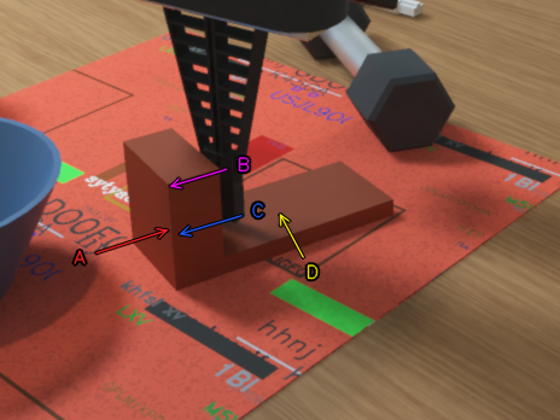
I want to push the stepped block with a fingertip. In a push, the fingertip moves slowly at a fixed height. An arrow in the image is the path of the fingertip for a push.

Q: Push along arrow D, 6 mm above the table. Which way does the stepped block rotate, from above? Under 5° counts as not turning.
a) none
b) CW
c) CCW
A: c
